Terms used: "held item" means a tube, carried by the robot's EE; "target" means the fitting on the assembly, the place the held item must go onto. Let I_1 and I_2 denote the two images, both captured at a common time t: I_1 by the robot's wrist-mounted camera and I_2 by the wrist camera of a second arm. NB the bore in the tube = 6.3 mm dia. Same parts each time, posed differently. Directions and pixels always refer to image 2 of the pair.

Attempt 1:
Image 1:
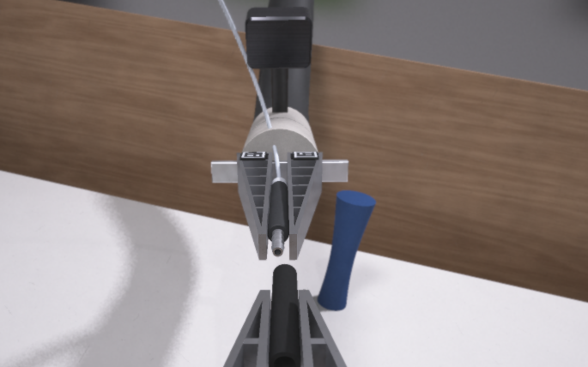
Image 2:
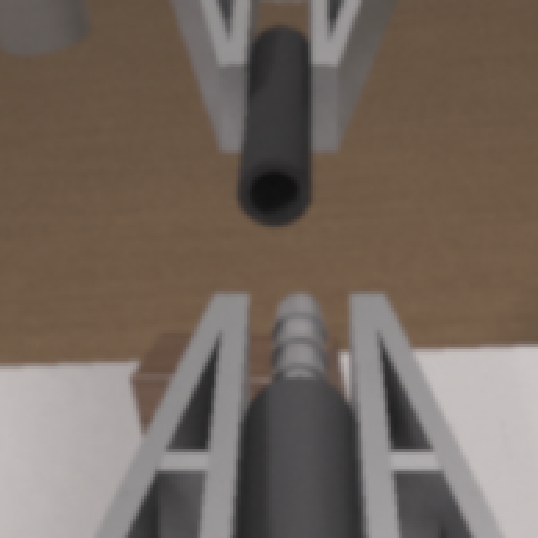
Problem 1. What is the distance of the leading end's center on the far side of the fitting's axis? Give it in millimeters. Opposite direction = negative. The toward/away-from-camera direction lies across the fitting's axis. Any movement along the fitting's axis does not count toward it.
-2.1

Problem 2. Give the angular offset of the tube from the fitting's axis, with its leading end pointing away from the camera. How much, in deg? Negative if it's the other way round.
-1

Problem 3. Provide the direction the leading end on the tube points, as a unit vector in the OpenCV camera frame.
[-0.01, 0.31, -0.95]

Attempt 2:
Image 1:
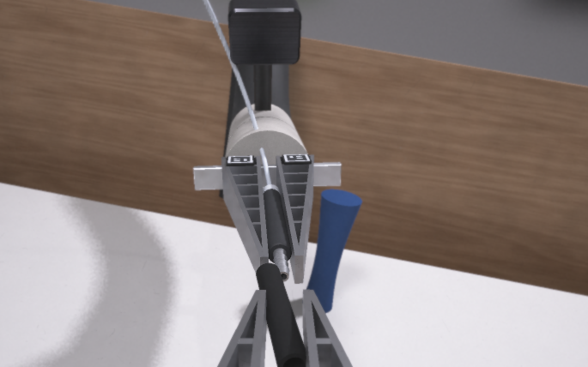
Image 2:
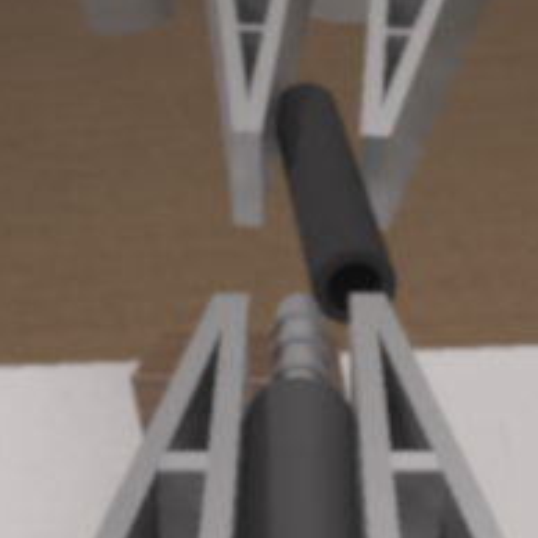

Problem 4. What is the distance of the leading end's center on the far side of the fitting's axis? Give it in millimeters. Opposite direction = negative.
-2.3

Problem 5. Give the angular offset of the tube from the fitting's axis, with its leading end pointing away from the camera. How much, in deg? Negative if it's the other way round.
-2

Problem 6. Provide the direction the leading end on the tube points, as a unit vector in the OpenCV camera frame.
[0.11, 0.31, -0.95]

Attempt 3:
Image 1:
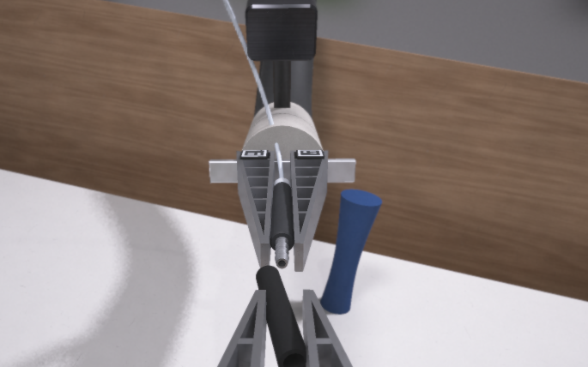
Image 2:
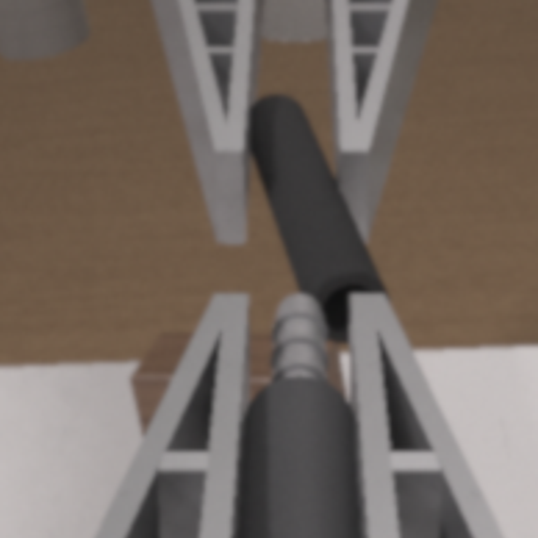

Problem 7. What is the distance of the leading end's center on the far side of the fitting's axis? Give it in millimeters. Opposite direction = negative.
2.8

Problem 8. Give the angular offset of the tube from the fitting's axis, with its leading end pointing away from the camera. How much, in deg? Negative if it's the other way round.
1

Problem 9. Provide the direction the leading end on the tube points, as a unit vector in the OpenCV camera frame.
[0.18, 0.34, -0.92]
